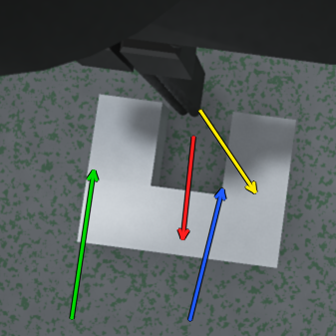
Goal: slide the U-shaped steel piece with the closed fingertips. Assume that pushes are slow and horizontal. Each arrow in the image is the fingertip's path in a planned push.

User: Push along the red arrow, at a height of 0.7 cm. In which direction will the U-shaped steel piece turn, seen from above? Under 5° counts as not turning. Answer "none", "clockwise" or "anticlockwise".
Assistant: none
